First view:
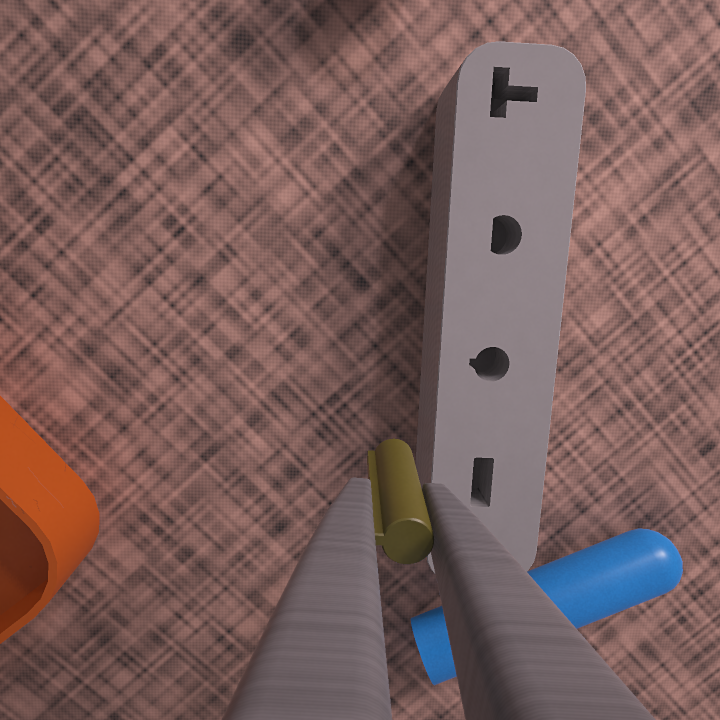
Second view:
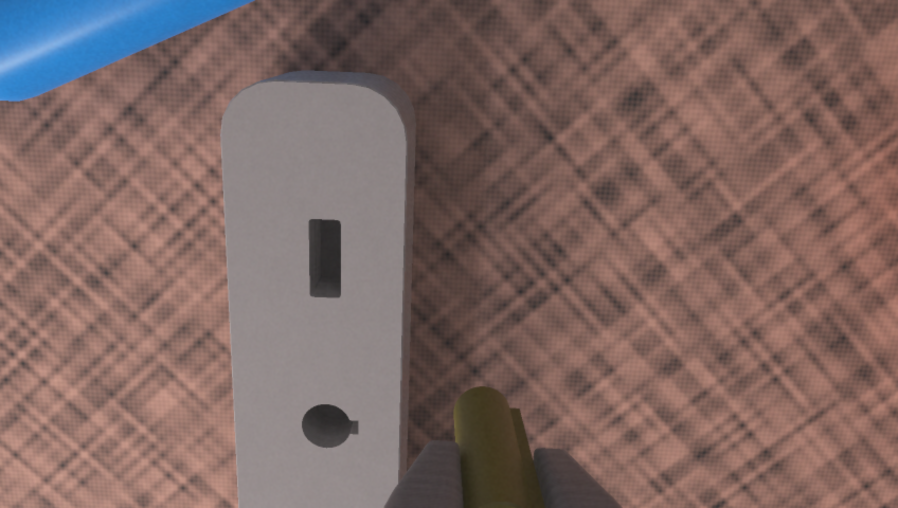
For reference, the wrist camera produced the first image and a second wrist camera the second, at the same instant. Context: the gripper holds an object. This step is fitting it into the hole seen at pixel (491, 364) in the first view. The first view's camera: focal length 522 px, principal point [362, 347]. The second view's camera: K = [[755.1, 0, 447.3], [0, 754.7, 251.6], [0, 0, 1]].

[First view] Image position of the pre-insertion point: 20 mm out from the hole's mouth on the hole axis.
[515, 381]
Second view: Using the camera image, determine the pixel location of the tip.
[481, 411]
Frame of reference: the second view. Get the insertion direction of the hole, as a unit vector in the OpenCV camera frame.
[0.01, -0.29, 0.96]
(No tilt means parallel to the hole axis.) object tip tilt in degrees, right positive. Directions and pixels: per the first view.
2
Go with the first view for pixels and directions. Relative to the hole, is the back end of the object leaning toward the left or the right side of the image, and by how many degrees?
Toward the left side, 2 degrees
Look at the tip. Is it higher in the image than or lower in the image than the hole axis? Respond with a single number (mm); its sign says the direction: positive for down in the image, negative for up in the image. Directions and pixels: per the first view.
17.3
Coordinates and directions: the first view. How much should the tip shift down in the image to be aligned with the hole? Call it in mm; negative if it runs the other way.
-17.3
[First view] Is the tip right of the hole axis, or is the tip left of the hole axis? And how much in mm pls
31.5 mm left
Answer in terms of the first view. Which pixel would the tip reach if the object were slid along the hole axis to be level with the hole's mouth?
[383, 423]
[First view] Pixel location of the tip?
[392, 456]
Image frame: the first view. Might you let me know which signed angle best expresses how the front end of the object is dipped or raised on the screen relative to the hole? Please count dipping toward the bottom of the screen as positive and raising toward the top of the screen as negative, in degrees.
-3°
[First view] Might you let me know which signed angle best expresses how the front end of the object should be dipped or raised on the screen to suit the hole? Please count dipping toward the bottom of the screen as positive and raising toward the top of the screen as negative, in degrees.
+3°
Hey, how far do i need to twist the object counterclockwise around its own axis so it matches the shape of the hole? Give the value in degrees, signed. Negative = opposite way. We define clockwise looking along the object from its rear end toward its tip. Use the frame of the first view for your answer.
3
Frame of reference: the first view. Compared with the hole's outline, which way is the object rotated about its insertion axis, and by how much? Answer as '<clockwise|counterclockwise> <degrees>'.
clockwise 3
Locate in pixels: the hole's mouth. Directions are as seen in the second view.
[326, 426]
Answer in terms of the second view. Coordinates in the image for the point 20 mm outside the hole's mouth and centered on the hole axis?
[308, 482]
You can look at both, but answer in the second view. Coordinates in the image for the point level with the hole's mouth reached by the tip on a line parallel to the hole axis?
[478, 351]
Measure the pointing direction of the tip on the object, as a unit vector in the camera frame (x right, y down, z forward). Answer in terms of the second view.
[-0.02, -0.24, 0.97]
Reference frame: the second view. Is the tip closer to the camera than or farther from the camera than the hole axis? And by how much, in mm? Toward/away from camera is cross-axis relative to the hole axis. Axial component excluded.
22.1 mm closer
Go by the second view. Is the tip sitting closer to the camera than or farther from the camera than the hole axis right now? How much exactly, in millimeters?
22.1 mm closer
